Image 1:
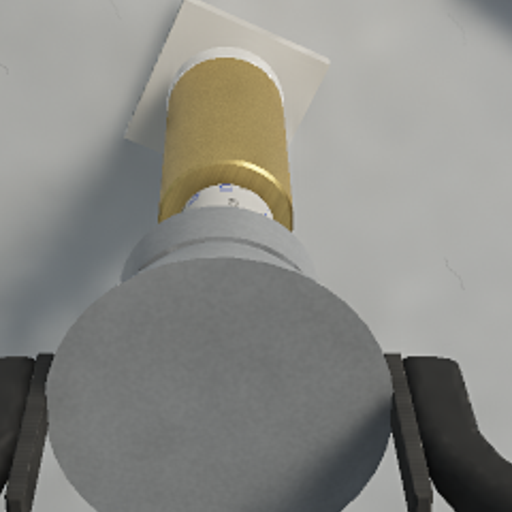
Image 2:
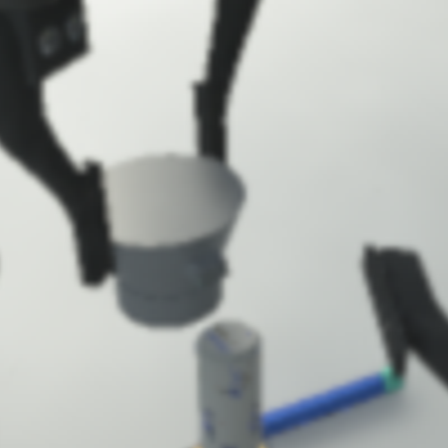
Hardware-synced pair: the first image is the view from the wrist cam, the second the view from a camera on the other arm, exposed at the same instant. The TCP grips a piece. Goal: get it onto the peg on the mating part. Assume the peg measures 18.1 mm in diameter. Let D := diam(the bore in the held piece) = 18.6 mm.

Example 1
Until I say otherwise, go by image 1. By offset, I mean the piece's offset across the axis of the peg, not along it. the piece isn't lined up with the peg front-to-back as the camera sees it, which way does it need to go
back, away from the camera
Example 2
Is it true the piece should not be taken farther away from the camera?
No
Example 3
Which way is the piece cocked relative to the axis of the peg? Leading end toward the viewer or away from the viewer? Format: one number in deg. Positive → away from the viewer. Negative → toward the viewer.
3
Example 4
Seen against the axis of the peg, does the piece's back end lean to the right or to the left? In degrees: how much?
0°
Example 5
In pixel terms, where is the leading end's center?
(219, 297)
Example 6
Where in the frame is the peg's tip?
(226, 375)
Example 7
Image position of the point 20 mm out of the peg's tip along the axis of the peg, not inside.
(226, 450)
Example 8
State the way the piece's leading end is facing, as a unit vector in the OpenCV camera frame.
[-0.04, -0.52, 0.86]
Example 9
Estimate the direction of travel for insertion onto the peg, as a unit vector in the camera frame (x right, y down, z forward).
[-0.03, -0.56, 0.83]
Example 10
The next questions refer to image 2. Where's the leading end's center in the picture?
(170, 296)
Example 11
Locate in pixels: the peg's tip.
(229, 336)
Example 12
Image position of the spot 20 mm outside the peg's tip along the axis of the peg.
(228, 277)
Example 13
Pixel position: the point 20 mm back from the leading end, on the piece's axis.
(164, 235)
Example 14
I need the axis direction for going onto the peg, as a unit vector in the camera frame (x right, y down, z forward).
[0.01, 0.79, 0.61]
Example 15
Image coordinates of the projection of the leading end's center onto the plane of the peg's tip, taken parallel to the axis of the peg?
(171, 315)
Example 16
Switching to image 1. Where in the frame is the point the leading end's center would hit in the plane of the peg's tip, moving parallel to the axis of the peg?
(219, 274)
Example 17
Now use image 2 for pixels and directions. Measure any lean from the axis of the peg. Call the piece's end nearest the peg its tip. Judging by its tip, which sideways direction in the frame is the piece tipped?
Right
